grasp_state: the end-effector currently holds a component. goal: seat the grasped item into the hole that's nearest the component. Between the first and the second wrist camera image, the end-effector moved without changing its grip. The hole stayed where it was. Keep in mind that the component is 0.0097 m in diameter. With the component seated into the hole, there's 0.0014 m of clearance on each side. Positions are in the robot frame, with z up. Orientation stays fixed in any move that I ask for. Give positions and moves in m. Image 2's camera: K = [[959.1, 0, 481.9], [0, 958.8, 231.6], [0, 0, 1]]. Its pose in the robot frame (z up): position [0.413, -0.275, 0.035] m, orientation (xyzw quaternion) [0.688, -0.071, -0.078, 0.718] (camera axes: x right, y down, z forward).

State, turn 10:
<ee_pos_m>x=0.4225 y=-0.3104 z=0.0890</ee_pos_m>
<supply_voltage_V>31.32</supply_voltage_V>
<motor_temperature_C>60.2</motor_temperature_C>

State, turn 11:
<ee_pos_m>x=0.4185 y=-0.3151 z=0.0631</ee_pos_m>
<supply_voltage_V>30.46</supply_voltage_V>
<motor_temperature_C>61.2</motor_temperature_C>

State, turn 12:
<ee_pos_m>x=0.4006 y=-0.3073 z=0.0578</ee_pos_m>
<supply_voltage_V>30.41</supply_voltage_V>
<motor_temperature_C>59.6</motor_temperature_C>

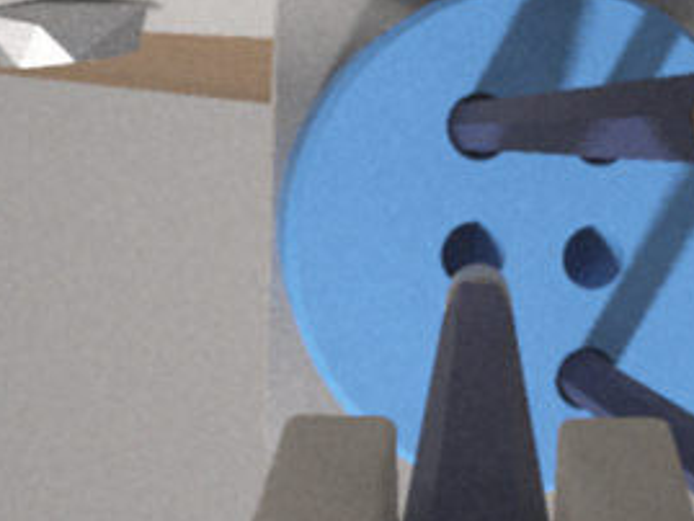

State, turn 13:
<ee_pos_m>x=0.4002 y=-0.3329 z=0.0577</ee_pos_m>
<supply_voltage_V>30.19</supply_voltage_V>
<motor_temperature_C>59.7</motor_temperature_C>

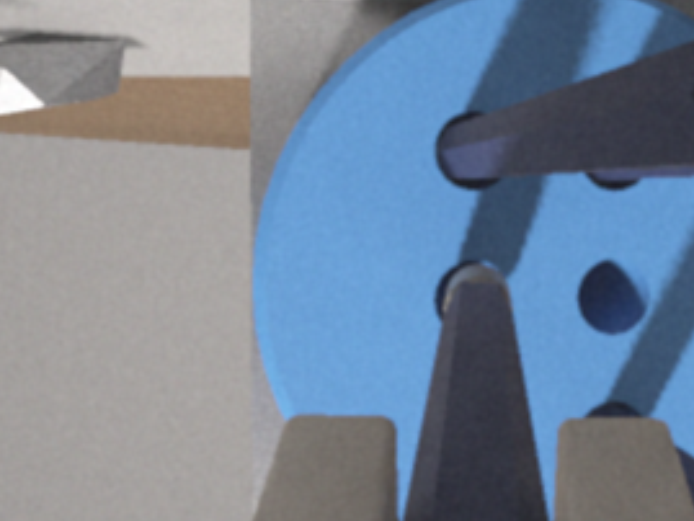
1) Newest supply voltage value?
30.19 V
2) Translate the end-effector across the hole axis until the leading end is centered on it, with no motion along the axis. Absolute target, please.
x=0.4002 y=-0.3329 z=0.0589
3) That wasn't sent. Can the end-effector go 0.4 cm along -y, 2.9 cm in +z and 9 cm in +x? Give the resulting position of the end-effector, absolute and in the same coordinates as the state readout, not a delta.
x=0.4902 y=-0.3369 z=0.0867
